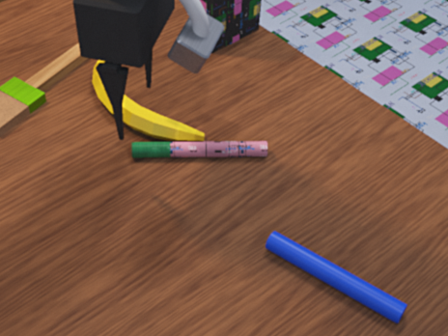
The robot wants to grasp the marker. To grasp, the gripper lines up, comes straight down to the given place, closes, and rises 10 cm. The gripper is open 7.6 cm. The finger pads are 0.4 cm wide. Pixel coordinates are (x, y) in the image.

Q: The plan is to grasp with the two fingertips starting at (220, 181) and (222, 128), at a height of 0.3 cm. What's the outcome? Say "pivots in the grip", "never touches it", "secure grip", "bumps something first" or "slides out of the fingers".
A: secure grip
